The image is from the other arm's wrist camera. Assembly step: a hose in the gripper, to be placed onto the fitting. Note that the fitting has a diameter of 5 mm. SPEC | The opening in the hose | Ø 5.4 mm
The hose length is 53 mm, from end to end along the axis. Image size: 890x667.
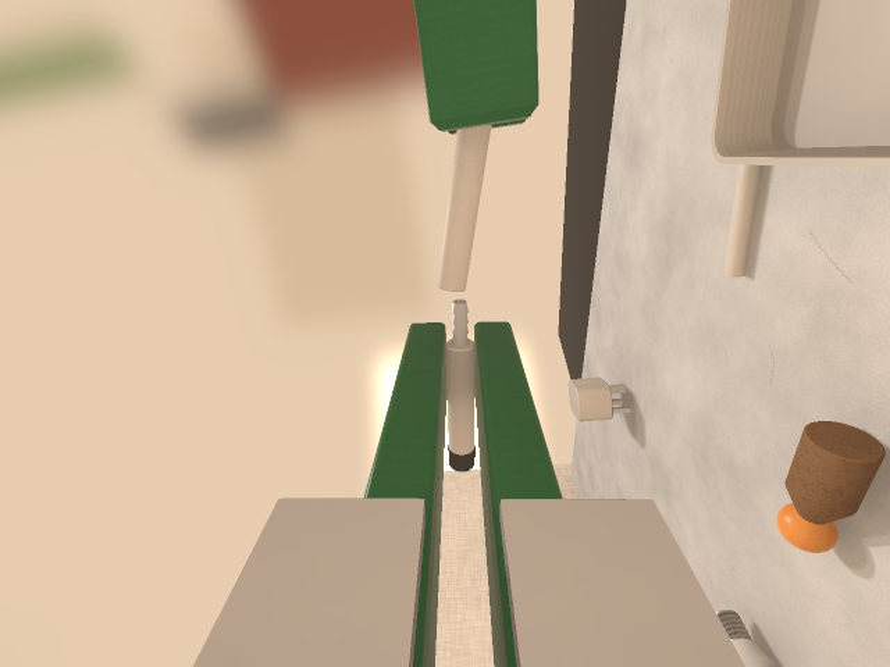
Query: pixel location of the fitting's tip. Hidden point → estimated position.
(459, 301)
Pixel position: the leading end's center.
(451, 288)
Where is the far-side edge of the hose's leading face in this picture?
(450, 285)
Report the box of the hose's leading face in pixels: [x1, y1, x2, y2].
[436, 284, 465, 292]
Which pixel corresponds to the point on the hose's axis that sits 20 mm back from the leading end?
(461, 215)
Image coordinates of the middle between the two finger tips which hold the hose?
(485, 126)
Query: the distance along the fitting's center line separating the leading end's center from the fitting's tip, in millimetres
3.7
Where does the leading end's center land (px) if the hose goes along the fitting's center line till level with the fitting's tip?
(451, 300)
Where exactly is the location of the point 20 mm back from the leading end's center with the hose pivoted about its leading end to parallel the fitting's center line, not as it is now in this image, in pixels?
(449, 215)
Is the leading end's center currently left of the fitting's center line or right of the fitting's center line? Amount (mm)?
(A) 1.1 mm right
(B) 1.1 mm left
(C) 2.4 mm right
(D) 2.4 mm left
D
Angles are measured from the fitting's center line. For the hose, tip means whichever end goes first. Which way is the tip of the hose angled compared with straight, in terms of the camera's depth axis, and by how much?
Toward the camera, 6.6°
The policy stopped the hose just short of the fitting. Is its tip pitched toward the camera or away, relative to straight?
Its tip is pitched toward the camera.
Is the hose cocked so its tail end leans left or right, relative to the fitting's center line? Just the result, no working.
right
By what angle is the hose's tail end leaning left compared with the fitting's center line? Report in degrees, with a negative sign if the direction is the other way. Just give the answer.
-9.3
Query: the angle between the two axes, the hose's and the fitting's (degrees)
11.4
